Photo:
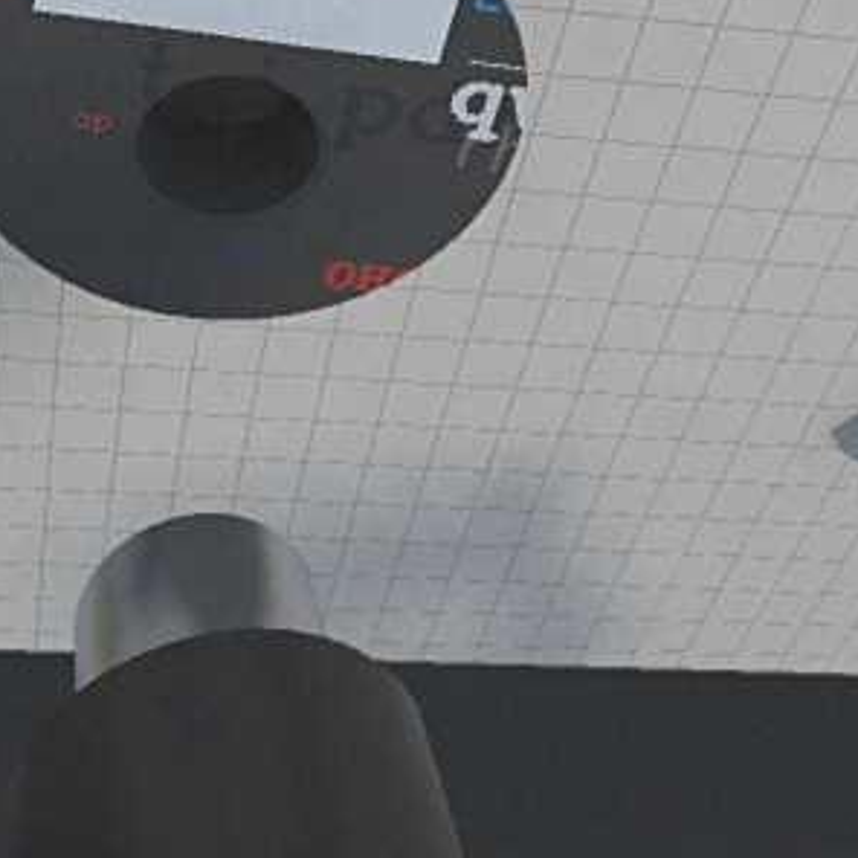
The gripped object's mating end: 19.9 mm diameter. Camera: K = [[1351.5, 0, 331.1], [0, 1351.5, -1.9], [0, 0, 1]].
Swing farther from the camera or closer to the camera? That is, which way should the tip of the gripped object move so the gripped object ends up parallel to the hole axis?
Closer

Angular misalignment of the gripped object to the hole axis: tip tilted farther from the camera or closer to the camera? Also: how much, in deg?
Farther, 14°

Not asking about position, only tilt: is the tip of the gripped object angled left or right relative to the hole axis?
Left

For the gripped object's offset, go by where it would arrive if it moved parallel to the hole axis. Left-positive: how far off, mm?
2.7 mm

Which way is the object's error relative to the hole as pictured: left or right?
Left

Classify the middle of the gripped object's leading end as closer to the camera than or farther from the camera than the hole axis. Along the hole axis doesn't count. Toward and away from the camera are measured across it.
Farther

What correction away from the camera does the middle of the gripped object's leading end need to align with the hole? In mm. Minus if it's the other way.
-5.0

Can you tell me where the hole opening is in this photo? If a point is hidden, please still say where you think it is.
x=228, y=153

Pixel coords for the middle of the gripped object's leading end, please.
x=195, y=604

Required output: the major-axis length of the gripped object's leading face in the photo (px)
230 px

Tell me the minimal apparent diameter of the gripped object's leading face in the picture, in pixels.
173 px

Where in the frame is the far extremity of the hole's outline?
x=227, y=221

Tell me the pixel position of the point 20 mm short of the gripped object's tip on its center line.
x=225, y=821

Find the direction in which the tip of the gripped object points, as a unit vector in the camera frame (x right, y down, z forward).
[-0.20, -0.35, 0.92]

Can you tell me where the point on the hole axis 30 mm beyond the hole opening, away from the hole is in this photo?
x=228, y=360

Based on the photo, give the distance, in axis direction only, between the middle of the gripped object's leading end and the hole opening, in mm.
51.8 mm

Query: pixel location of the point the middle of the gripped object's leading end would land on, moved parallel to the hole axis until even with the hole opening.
x=204, y=187
